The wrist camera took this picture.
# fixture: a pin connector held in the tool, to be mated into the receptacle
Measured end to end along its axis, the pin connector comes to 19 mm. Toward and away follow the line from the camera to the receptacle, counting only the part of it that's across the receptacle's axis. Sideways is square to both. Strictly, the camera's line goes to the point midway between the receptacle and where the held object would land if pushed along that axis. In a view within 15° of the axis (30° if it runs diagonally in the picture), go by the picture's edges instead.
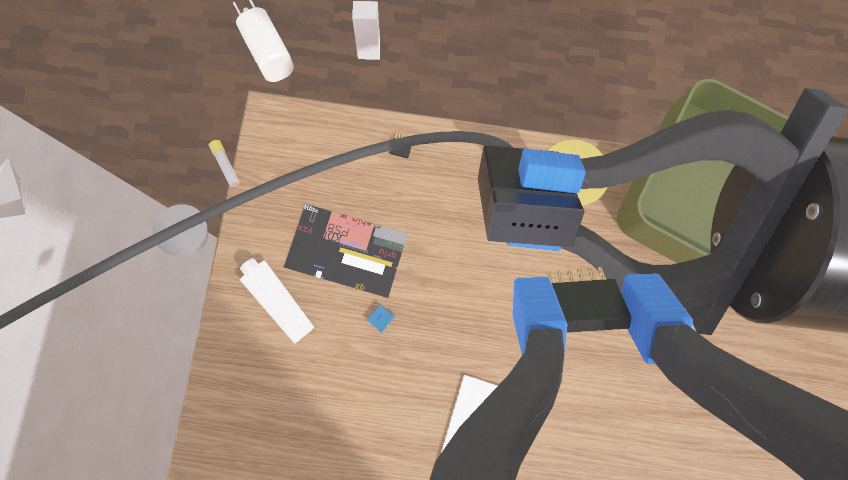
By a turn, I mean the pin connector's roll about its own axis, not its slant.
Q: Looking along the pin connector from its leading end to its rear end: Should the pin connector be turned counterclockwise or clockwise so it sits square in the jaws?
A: counterclockwise
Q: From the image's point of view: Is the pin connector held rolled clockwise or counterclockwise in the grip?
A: counterclockwise
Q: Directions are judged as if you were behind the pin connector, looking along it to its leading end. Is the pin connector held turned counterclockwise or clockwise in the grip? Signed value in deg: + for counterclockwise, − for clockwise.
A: 3
